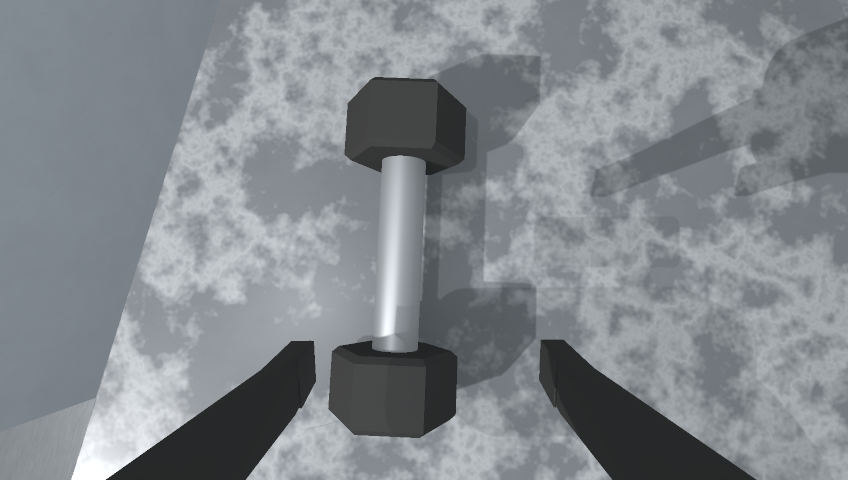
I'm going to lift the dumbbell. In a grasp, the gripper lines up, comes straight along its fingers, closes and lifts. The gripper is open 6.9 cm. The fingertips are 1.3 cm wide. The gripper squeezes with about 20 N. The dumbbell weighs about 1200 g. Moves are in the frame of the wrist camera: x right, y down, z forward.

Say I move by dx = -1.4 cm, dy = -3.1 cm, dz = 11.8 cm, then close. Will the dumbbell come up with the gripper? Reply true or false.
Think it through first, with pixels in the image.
Open fingertips: (344, 250) and (460, 249)
Their height above the table: 0.5 cm
Way in: clear.
The fingers overlap it by 3.8 cm from their tips.
Width at the pads: 2.1 cm
Once gripped, the pads press on it about 10° from head-on.
Weight: about 1200 g
Center of mass: (399, 253)
The pads can hold that.
Answer: true

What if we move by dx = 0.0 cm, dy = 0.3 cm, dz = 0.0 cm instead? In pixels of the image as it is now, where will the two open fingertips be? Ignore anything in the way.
(315, 372) and (539, 371)

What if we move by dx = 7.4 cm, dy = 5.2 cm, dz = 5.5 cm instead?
(516, 442) and (673, 441)

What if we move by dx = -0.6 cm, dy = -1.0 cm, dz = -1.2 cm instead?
(281, 337) and (529, 335)
